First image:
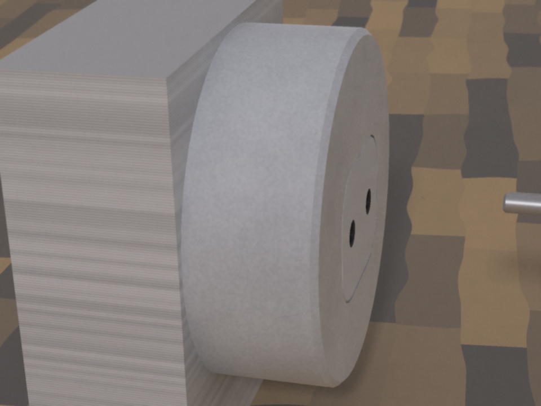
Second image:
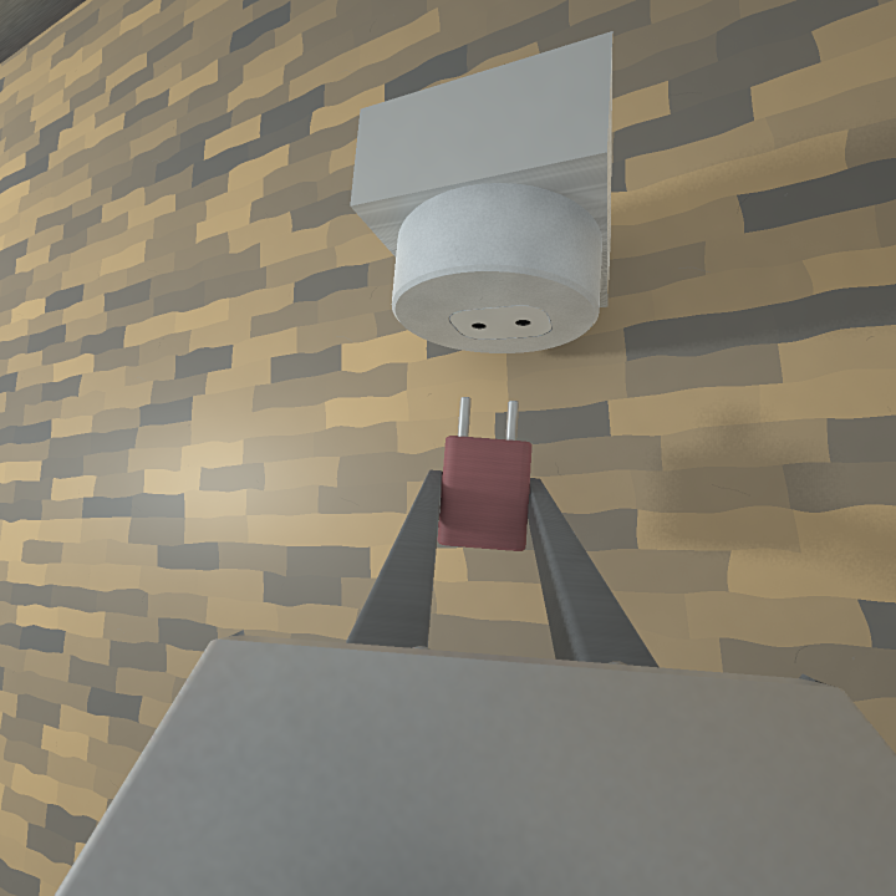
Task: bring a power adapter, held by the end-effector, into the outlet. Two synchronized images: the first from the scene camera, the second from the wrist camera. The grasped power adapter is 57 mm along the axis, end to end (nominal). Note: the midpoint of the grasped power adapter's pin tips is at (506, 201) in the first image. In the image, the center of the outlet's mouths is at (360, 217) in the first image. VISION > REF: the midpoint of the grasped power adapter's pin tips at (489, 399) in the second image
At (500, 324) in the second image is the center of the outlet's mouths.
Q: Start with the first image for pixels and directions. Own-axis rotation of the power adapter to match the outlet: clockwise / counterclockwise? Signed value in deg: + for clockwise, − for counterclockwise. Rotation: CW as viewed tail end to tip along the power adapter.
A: -22

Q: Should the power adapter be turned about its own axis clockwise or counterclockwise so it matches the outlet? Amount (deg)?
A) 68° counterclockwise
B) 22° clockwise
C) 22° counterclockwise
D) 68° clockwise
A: C

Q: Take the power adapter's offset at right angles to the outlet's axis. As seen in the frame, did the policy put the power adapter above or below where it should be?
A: Above

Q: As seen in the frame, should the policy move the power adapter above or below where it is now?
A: Below

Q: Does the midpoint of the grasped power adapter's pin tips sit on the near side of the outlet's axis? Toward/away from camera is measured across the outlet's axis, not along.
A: Yes

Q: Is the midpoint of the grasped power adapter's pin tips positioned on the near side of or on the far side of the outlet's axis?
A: Near side

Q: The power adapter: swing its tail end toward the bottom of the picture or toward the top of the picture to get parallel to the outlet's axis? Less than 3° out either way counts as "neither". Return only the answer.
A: neither

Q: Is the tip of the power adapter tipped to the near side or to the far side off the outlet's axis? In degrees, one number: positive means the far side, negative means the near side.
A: 0
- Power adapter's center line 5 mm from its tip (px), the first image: (529, 203)
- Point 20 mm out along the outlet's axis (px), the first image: (445, 224)
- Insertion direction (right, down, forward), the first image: [-0.96, -0.08, 0.26]
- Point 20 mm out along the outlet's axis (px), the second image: (497, 370)
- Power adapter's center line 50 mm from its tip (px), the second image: (480, 526)
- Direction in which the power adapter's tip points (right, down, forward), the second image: [0.08, -0.99, 0.09]
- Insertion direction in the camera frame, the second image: [0.08, -0.99, 0.09]
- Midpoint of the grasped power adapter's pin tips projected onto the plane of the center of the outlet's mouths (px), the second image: (495, 317)
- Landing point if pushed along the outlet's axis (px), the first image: (360, 189)

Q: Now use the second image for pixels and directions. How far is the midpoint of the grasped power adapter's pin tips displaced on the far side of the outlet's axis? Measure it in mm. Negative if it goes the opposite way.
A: -7

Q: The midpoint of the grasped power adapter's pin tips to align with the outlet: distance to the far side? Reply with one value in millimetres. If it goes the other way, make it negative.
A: 7
